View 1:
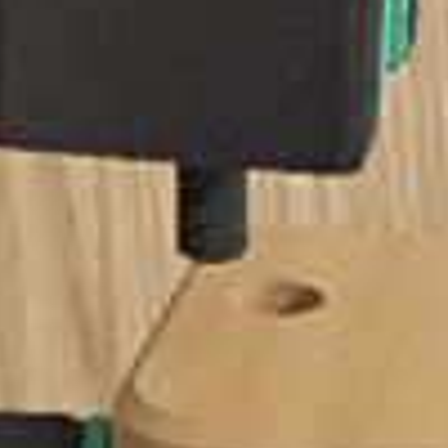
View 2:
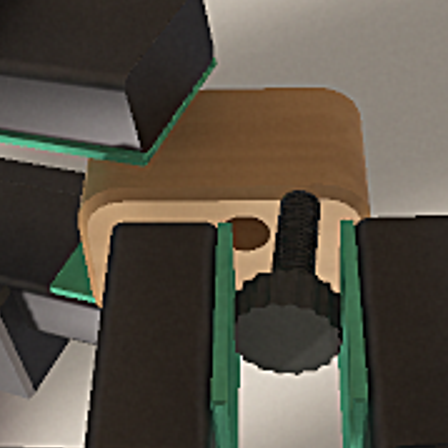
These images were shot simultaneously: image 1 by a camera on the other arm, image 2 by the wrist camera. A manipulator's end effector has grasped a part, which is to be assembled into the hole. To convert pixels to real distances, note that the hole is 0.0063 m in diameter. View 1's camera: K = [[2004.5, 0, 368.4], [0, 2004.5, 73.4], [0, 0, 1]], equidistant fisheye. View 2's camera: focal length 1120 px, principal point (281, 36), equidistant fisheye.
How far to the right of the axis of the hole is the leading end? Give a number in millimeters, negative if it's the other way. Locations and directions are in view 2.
6.7

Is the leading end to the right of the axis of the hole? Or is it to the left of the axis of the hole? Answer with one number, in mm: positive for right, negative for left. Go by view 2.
6.7

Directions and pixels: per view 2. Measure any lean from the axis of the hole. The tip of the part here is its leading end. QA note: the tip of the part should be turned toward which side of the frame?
Left

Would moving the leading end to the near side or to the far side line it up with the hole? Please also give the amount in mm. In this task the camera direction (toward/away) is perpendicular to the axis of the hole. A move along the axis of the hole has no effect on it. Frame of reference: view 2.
Far side, 5.4 mm
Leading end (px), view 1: (212, 249)
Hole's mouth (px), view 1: (275, 297)
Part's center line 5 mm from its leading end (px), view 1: (211, 180)
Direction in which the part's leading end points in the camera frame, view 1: [-0.02, 0.94, 0.34]
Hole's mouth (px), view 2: (244, 233)
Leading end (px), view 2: (300, 204)
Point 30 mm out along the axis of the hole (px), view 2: (242, 440)
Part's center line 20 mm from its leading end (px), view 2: (285, 334)
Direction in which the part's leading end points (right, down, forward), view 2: [0.09, -0.58, 0.81]
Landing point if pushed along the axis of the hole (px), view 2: (300, 201)
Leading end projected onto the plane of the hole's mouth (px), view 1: (212, 254)
